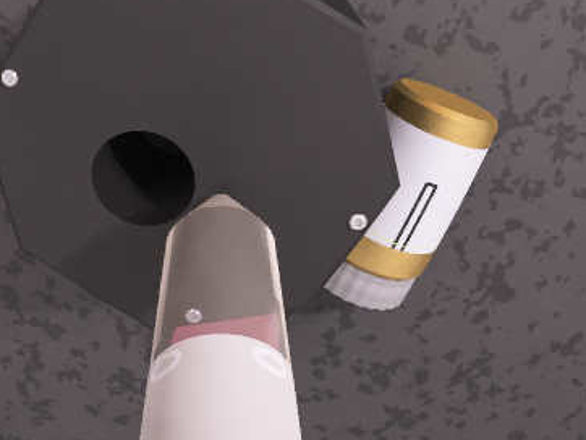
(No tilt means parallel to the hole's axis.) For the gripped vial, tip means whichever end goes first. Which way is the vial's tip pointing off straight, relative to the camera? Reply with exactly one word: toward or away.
toward
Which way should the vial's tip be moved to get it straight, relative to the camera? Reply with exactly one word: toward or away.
away
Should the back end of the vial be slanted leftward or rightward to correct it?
It should be slanted leftward.
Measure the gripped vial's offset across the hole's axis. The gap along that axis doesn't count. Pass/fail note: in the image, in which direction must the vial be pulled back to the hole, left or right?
Left
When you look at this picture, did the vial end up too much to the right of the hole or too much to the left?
right
